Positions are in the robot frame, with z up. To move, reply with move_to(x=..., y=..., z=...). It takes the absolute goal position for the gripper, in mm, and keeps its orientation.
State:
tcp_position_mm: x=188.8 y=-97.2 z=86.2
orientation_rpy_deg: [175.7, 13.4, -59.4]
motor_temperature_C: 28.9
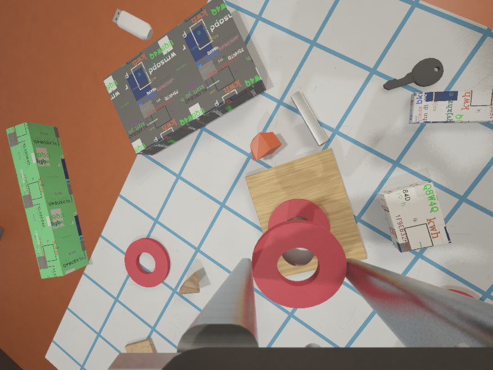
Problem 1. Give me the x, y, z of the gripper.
x=188.8 y=-97.2 z=86.2
